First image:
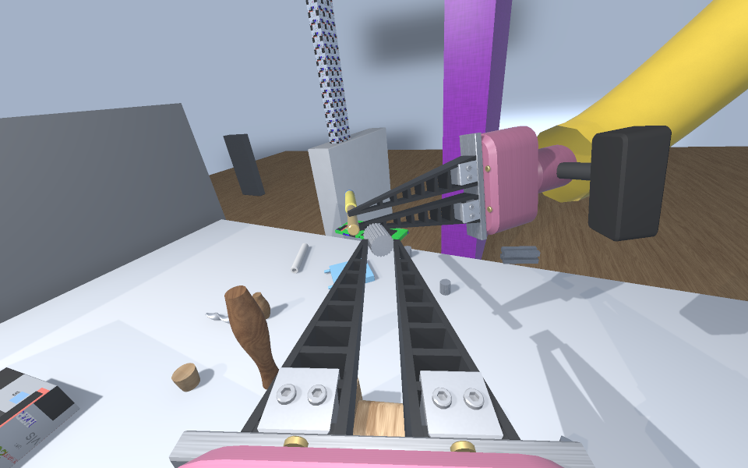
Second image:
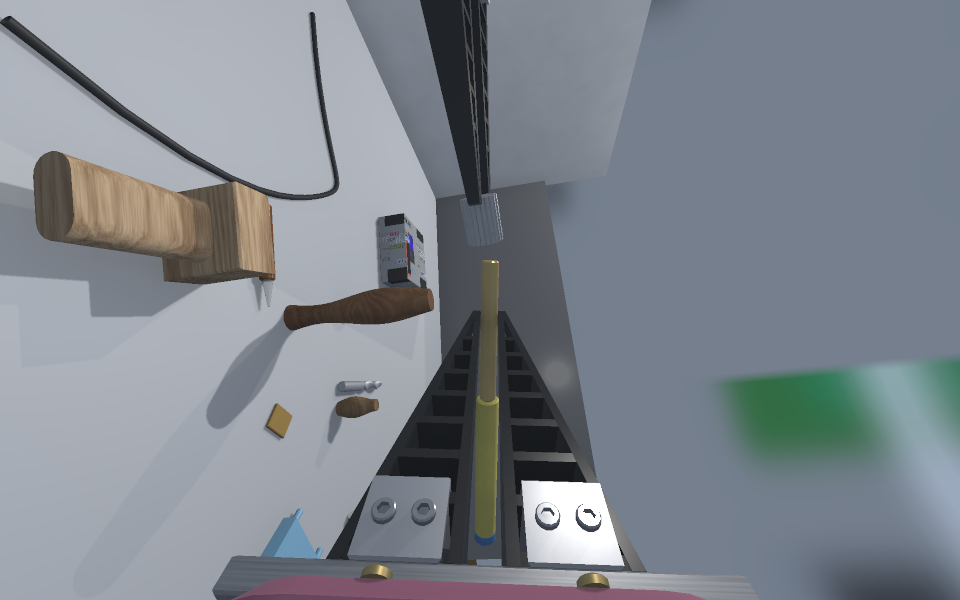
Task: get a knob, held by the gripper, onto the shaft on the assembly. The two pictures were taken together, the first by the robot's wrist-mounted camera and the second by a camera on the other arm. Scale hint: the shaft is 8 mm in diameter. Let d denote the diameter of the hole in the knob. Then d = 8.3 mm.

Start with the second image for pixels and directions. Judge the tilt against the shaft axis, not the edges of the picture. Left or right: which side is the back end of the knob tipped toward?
Left
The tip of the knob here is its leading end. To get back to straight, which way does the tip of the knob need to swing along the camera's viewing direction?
Toward the camera
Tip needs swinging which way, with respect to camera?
Toward the camera.
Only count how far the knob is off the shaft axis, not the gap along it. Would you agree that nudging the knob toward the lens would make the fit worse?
Yes
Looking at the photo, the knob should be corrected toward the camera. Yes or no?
No
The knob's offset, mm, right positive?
-2 mm
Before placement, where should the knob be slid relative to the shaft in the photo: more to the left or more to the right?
It should be slid more to the right.
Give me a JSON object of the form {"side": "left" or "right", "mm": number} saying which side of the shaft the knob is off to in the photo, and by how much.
{"side": "left", "mm": 2}
